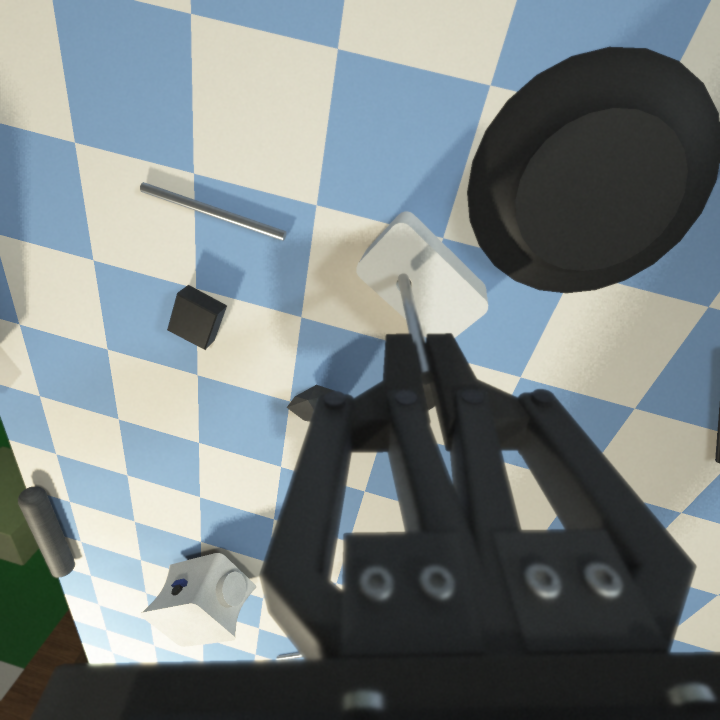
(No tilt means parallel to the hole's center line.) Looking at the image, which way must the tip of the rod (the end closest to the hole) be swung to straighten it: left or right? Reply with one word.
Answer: right
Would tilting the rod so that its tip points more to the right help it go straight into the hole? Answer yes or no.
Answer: yes
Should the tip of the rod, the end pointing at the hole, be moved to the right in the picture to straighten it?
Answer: Yes
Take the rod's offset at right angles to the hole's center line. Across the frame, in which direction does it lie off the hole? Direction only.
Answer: left
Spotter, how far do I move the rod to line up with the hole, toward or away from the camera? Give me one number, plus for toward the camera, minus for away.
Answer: -3 mm
